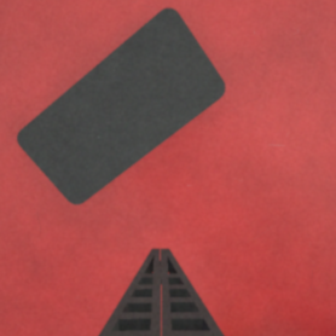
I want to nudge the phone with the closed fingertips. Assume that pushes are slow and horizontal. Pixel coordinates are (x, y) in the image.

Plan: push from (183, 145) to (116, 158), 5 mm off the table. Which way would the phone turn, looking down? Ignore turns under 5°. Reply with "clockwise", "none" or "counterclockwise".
clockwise

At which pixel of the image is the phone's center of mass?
(119, 114)

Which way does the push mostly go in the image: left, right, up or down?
left
